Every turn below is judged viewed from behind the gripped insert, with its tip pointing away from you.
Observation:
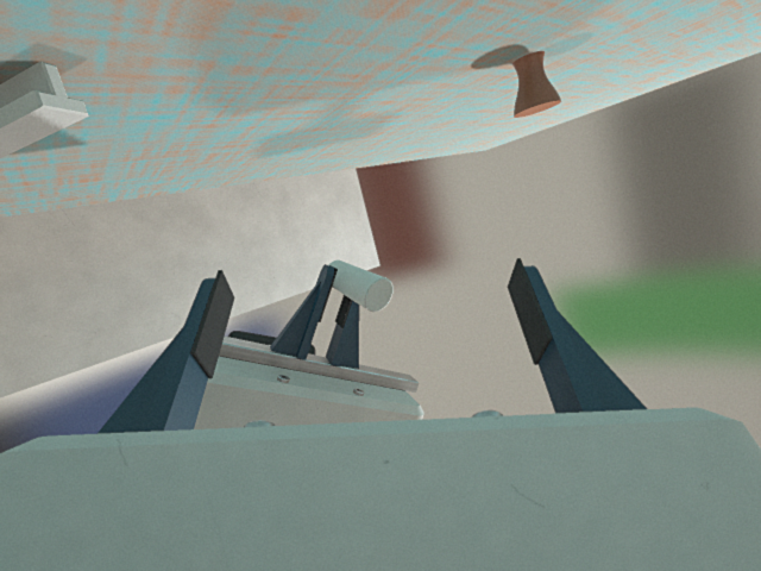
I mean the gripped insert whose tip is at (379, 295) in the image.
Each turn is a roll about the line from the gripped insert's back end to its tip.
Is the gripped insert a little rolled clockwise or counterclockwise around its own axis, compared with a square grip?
Counterclockwise
